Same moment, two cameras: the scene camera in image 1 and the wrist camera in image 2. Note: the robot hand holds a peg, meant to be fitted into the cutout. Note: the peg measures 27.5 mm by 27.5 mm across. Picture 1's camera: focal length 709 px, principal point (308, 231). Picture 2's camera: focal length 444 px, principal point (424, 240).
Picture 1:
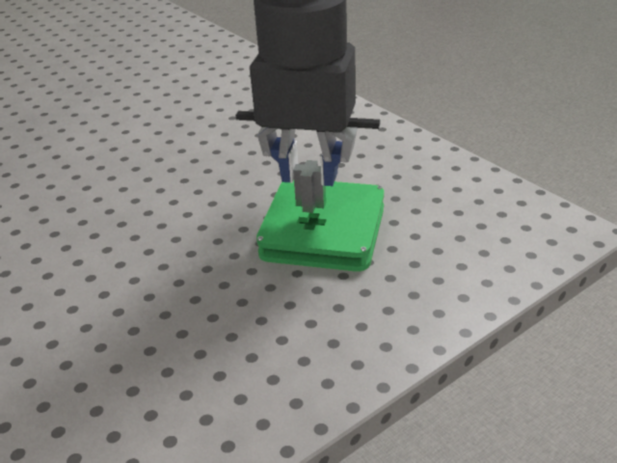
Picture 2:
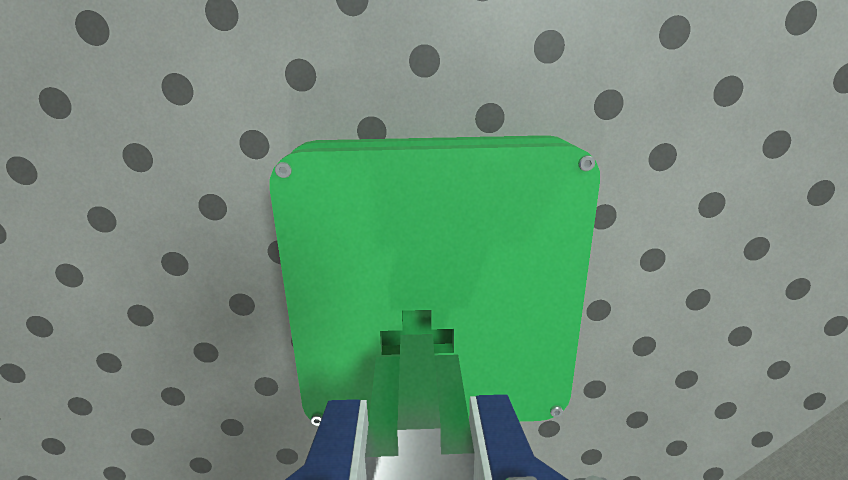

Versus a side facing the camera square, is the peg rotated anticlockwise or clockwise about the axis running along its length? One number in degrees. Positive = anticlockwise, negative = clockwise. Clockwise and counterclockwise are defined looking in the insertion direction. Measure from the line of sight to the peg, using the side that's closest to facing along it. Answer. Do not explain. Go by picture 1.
-14
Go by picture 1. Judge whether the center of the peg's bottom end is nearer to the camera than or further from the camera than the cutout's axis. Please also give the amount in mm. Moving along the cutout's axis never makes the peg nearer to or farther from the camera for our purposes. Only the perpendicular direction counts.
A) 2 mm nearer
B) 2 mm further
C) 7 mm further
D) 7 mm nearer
B
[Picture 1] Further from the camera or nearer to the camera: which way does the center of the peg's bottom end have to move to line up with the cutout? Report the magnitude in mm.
2 mm nearer
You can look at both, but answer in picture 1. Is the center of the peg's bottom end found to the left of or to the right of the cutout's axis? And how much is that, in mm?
0 mm
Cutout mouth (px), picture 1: (311, 221)
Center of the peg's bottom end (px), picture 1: (311, 204)
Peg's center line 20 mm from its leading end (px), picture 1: (310, 186)
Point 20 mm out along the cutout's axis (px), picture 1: (310, 204)
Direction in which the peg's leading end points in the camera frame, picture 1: [0.05, 0.80, 0.60]
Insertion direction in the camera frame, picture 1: [0.05, 0.80, 0.60]
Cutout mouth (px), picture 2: (417, 342)
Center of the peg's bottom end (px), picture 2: (417, 368)
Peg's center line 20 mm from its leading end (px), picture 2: (418, 411)
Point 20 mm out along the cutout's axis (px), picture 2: (418, 376)
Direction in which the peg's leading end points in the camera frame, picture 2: [-0.03, -0.37, 0.93]
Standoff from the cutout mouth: 18 mm
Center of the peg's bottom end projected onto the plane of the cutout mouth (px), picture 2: (416, 337)
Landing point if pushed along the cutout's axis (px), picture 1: (311, 220)
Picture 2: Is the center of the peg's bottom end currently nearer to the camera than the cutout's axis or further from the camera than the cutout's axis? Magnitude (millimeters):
2 mm nearer
